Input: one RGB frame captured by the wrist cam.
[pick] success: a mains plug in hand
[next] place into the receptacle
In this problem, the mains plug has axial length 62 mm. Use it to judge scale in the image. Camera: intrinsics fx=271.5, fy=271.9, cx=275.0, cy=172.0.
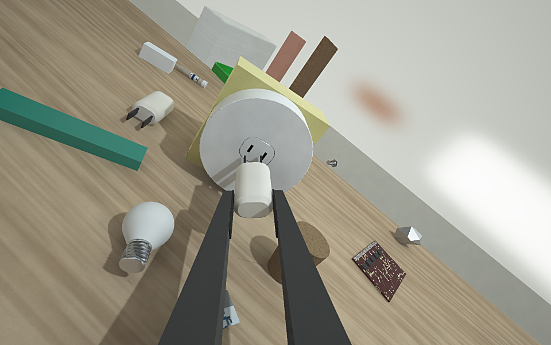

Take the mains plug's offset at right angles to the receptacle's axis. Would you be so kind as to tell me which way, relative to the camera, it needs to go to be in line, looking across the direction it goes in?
Toward the camera

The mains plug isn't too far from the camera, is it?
Yes, it is.

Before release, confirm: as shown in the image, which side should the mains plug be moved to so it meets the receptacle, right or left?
Right

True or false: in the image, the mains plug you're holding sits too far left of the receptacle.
True

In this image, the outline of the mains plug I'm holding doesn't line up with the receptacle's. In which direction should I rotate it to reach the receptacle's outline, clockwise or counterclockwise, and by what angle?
Clockwise, 32°.

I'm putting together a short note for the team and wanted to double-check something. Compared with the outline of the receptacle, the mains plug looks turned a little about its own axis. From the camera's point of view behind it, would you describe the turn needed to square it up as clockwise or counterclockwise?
Clockwise
